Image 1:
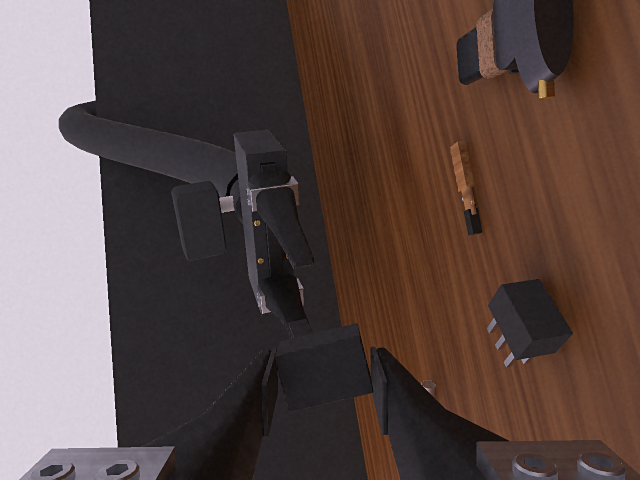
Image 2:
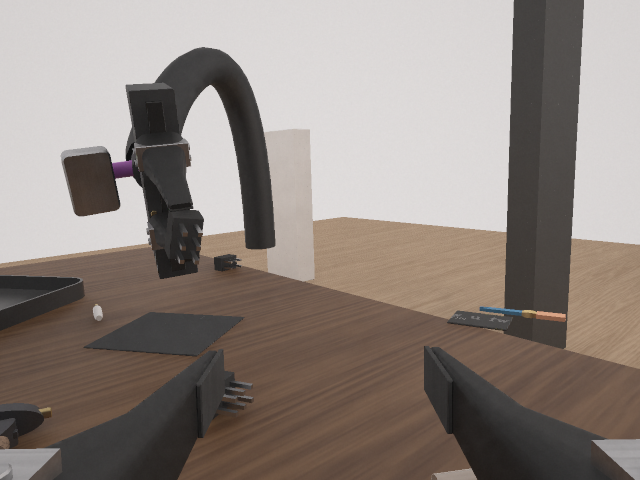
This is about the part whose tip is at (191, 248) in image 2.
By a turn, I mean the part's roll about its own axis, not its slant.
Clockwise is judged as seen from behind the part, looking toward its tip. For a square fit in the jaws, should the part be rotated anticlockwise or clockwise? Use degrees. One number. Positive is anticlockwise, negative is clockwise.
-13

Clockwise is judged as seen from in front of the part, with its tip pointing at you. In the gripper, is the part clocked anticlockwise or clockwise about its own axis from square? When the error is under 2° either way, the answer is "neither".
clockwise

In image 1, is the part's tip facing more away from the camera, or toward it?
away

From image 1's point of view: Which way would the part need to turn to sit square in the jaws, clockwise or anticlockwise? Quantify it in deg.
clockwise, 13°

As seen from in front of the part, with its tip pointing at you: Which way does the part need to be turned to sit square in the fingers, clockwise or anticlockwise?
anticlockwise
